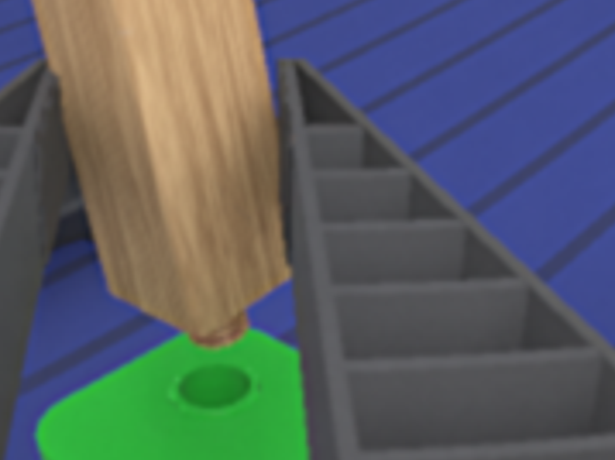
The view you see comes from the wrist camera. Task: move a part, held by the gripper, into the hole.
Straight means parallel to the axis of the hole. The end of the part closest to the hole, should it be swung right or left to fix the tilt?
It should be swung left.

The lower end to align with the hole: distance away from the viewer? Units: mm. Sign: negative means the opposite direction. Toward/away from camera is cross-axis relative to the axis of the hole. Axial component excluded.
-6.4

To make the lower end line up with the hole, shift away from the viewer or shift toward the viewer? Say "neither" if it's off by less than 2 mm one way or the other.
toward
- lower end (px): (218, 330)
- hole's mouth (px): (214, 385)
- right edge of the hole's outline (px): (250, 381)
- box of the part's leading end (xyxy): [188, 312, 248, 349]
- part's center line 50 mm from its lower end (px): (150, 41)
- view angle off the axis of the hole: 52 degrees

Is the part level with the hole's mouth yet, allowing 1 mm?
no
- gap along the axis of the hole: 5.9 mm
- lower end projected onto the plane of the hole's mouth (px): (222, 360)
